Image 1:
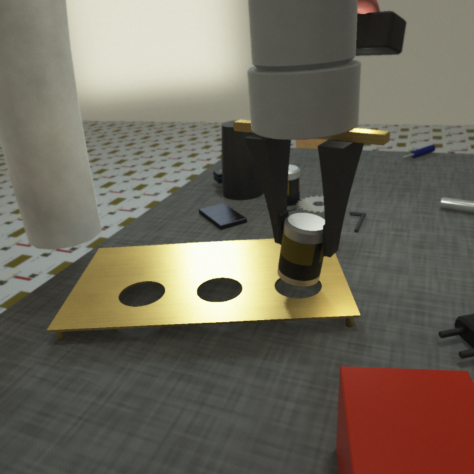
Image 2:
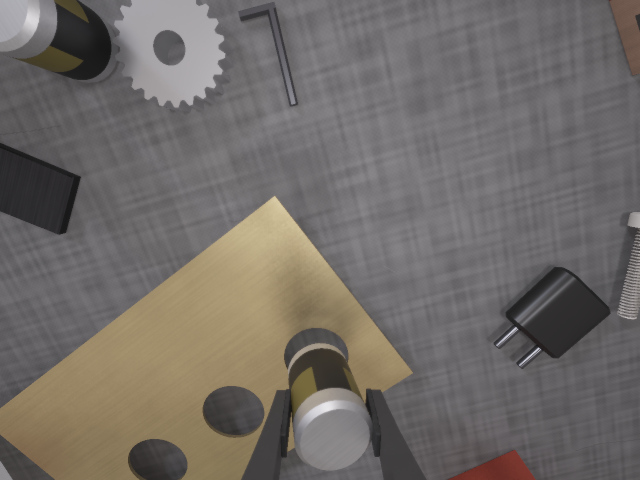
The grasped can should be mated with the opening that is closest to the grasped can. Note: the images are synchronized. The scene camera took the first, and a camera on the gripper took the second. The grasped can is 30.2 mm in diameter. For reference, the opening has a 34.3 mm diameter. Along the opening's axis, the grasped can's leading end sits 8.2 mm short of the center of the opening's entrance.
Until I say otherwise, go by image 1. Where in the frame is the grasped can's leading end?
(297, 276)
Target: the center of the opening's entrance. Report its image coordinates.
(298, 285)
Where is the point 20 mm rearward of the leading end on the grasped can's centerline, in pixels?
(302, 252)
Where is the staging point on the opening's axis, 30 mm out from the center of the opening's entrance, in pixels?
(297, 248)
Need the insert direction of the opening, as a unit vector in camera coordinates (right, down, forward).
[0.07, 0.90, 0.43]
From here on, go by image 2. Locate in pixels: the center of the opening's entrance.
(316, 357)
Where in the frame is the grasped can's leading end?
(317, 368)
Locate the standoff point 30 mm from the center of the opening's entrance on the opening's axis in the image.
(316, 398)
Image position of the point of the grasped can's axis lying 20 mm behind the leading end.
(324, 395)
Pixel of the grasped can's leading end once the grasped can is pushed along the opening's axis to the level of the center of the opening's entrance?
(317, 358)
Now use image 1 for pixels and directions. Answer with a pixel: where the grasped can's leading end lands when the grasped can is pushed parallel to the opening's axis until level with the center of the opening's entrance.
(298, 286)
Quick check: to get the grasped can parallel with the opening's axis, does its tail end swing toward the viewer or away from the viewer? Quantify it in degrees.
2° away
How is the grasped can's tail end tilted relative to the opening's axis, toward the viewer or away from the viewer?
toward
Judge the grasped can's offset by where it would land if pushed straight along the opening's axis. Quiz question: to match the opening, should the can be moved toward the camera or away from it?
Away from it
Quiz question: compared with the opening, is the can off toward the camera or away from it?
Toward it
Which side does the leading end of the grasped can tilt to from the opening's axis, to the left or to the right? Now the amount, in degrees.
9° left
